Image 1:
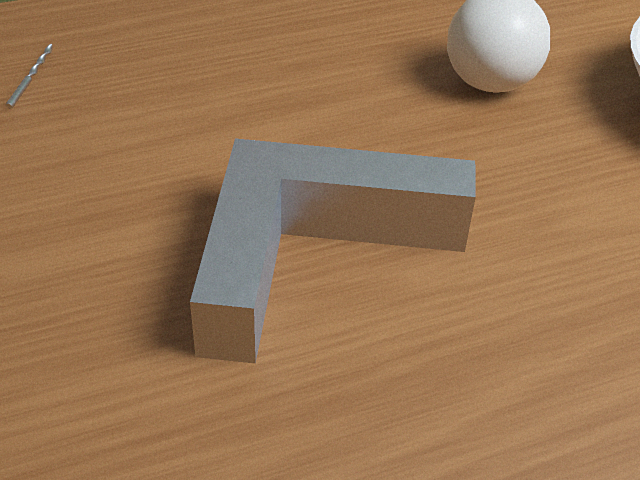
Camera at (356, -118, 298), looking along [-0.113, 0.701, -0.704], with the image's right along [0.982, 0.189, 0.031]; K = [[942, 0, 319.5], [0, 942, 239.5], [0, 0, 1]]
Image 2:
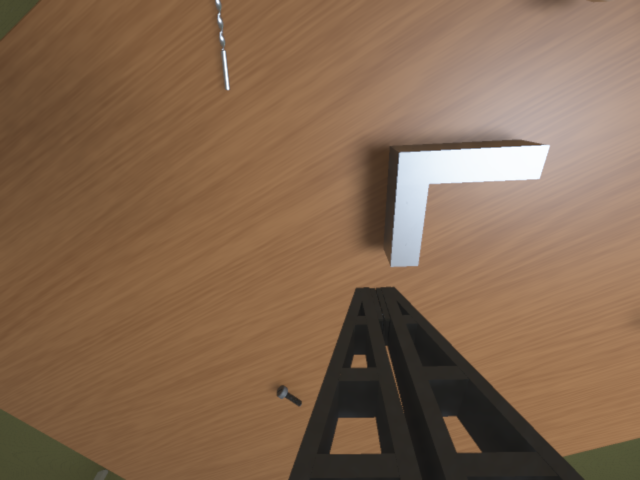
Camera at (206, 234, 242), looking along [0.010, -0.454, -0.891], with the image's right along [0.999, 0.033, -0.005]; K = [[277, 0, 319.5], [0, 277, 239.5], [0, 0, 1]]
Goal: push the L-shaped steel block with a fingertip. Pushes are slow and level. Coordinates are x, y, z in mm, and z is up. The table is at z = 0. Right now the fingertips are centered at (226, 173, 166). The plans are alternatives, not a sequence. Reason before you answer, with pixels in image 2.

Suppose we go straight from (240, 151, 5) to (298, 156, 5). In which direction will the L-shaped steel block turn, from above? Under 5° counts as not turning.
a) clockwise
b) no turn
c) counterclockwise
Center of mass: (435, 187)
Path: (355, 203) to (420, 200)
Looking along the push, its line passes 15 mm right of the center of mass.
Pushing on the right turns it counterclockwise.
Answer: c

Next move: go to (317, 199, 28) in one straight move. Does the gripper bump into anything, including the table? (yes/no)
Path of the gripper's tip: (374, 299) to (468, 156)
Height above the table: 166 mm to 28 mm
After 162 mm, a finger hits the L-shaped steel block at (463, 166).
Answer: yes

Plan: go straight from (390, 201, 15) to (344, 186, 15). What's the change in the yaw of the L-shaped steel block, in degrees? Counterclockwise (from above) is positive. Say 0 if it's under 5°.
Center of mass: (435, 187)
Path: (551, 154) to (488, 171)
The line of the push goes through the center of mass.
That leaves almost no lever to turn it.
Answer: 0

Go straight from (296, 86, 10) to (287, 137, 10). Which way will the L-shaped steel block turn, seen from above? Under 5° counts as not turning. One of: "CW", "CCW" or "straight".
Center of mass: (435, 187)
Path: (406, 269) to (406, 222)
Looking along the push, its line passes 21 mm left of the center of mass.
Pushing on the left turns it clockwise.
Answer: CW

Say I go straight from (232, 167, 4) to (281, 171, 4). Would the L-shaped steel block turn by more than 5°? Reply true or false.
Center of mass: (435, 187)
Path: (348, 186) to (405, 183)
Looking along the push, its line passes 1 mm left of the center of mass.
That leaves almost no lever to turn it.
Answer: false

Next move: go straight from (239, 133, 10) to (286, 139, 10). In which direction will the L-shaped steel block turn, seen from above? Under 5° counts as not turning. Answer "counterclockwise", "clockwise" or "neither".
Center of mass: (435, 187)
Path: (353, 224) to (405, 219)
Looking along the push, its line passes 30 mm right of the center of mass.
Pushing on the right turns it counterclockwise.
Answer: counterclockwise

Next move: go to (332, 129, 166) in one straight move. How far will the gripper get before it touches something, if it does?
Path of the gripper's tip: (374, 299) to (610, 389)
Height above the table: 166 mm to 166 mm
Nothing is in the way.
Answer: All the way
